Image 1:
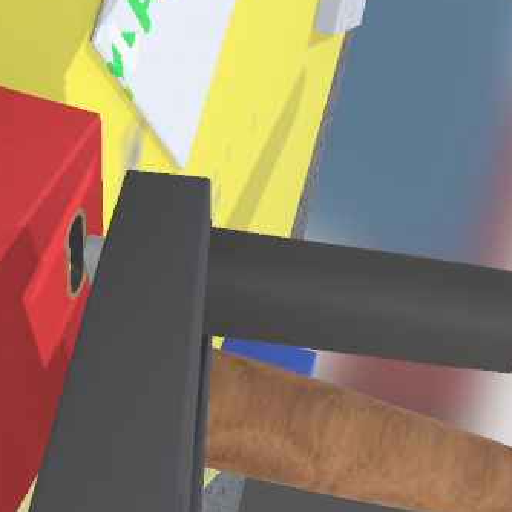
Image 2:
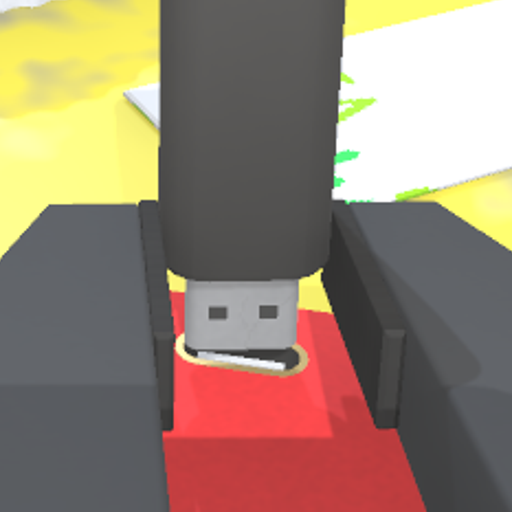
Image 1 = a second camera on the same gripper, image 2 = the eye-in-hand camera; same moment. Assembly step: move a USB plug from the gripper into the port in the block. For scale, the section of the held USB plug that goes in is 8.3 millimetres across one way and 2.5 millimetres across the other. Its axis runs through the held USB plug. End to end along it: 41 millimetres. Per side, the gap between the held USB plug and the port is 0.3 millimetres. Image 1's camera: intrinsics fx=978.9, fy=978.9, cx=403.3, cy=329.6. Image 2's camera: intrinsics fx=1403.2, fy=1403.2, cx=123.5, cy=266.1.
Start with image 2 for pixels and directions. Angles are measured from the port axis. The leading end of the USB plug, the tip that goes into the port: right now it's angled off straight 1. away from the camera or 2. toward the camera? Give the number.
2

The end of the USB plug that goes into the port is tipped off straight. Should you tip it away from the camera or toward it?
away

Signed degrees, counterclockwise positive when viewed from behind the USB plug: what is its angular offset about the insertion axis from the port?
+14

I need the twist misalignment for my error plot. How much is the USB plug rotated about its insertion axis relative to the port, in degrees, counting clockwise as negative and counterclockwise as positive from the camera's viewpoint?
14°

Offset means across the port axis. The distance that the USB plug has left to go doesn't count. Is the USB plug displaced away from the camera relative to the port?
No

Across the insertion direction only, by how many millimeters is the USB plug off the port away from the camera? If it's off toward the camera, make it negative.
-0.9 mm
